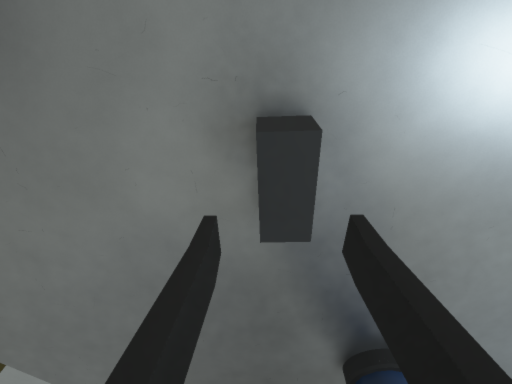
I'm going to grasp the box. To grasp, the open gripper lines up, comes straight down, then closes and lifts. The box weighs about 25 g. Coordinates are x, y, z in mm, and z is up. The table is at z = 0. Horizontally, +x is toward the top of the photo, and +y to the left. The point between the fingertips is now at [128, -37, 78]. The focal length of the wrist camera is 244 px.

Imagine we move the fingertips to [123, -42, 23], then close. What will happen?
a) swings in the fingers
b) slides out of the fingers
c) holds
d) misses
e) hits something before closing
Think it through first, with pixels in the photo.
Open fingertips: [238, 186] and [327, 186]
Their height above the table: 23 mm
Way in: clear.
The fingers overlap it by 11 mm from their tips.
Width at the pads: 35 mm
Once gripped, the pads press on it head-on.
Weight: about 25 g
Center of mass: [284, 181], 1 mm horizontally from the middle of where it's gripped
The pads can hold that.
Answer: c

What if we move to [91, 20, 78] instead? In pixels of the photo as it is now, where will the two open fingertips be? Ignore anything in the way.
[120, 286] and [227, 286]

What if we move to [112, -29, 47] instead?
[214, 221] and [311, 220]

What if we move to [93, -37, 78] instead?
[224, 284] and [333, 284]

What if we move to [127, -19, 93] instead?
[171, 261] and [313, 260]
